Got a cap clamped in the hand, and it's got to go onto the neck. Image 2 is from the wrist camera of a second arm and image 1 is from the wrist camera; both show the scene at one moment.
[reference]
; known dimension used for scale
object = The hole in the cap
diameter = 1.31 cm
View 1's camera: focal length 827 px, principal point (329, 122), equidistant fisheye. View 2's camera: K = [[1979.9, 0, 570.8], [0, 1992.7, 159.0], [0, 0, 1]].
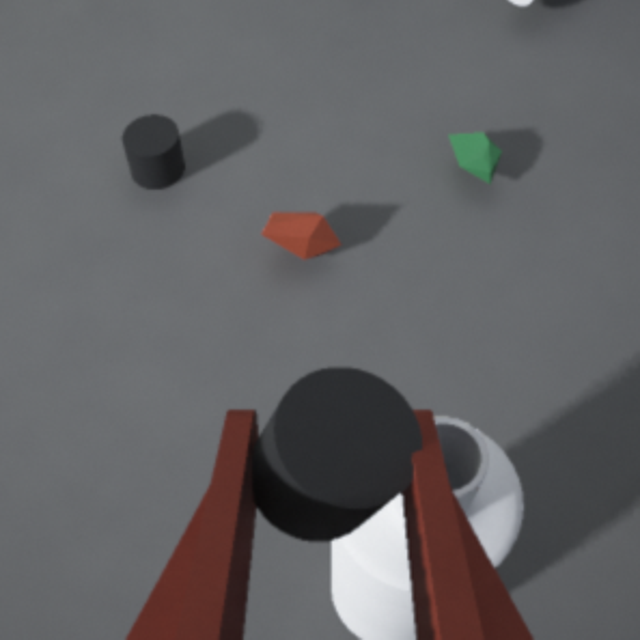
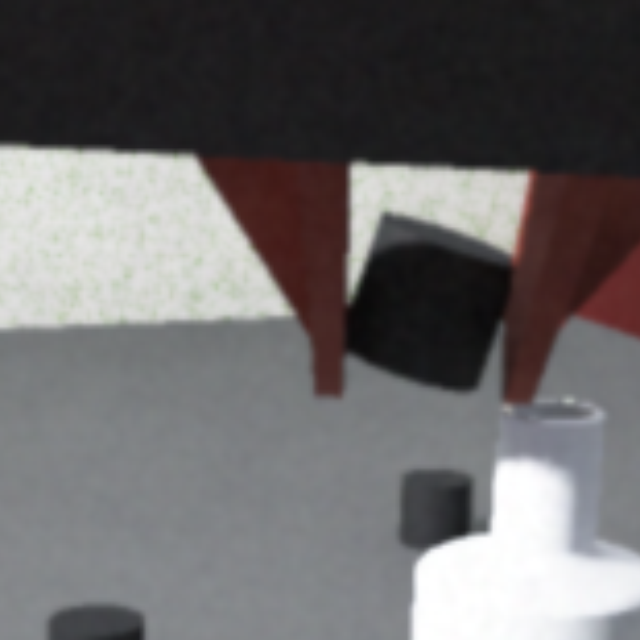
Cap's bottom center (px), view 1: (313, 478)
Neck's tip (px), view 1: (444, 457)
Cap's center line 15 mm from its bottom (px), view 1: (348, 437)
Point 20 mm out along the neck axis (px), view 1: (464, 396)
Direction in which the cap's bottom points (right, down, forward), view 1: [-0.28, 0.66, 0.70]
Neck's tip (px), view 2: (552, 410)
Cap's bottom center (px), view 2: (407, 364)
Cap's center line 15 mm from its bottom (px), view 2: (449, 244)
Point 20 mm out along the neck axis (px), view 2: (562, 245)
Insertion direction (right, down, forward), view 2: [-0.06, 0.99, 0.09]
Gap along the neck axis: 5.8 mm
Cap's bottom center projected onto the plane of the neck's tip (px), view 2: (404, 413)
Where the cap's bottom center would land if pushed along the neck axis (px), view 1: (314, 492)
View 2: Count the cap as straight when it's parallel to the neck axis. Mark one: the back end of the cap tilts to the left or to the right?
right
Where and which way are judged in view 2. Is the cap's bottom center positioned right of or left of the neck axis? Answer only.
Left
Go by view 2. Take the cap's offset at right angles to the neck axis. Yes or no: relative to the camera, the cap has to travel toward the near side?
No
